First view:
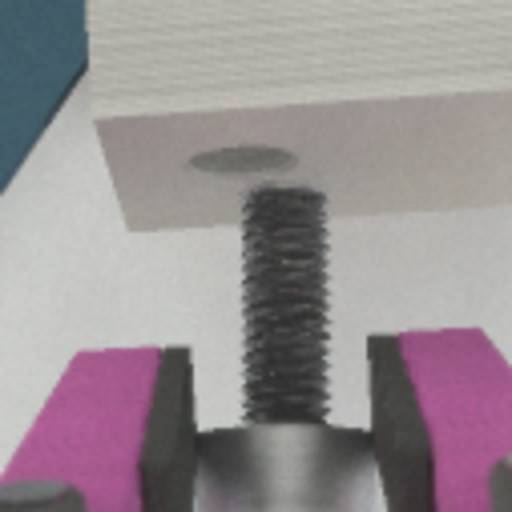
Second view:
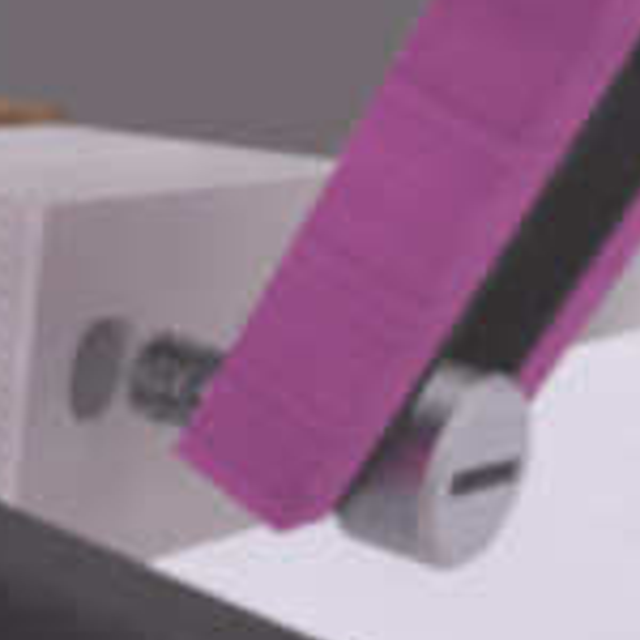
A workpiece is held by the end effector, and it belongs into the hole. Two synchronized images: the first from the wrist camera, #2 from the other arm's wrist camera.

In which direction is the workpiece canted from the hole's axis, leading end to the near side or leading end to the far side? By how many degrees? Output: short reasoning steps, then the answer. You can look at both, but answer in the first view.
If it were straight, the workpiece would be seen about 73° from end-on
It's seen about 77° from end-on
Its back end leans 77 - 73 = 4° to the far side, so its leading end points to the near side
Answer: 4° to the near side
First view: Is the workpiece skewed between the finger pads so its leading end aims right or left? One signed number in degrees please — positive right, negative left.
3
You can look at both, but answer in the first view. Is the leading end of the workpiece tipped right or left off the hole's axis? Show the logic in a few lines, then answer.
Leading end at [285, 190]
20 mm back along its center line: [286, 420]
If it were straight, that would be at [302, 417]
The difference has a component of 16.6 px left
At about 11.92 px/mm, that's 16.6 / 11.92 = 1.4 mm
Its back end leans asin(1.4 / 20) = 4° that way, so its leading end points right
Answer: Right
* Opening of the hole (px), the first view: [241, 165]
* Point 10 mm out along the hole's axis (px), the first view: [249, 276]
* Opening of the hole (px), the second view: [102, 371]
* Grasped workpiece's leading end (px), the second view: [153, 371]
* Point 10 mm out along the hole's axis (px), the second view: [211, 395]
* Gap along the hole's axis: 2.6 mm
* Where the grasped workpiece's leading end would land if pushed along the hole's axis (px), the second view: [125, 365]
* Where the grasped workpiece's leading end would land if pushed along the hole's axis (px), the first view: [283, 161]
